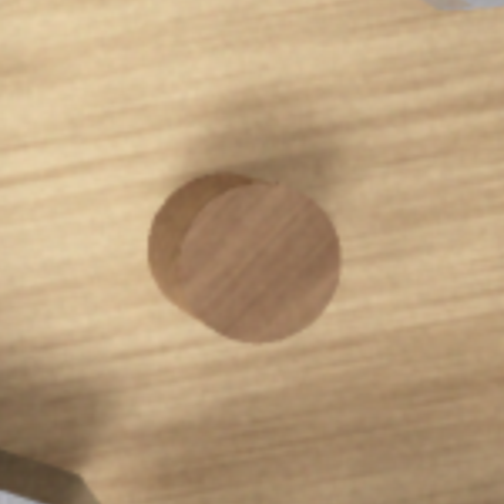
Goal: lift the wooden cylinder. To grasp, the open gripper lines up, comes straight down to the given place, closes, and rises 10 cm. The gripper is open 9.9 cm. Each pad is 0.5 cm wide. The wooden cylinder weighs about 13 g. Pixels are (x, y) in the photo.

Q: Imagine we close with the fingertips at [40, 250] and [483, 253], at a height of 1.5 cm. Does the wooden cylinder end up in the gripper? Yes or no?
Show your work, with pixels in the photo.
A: Way in: clear.
The fingers overlap it by 0.7 cm from their tips.
Width at the pads: 3.5 cm
Once gripped, the pads press on it head-on.
Weight: about 13 g
Center of mass: [240, 255], 0.1 cm horizontally from the middle of where it's gripped
The pads can hold that.
Answer: Yes
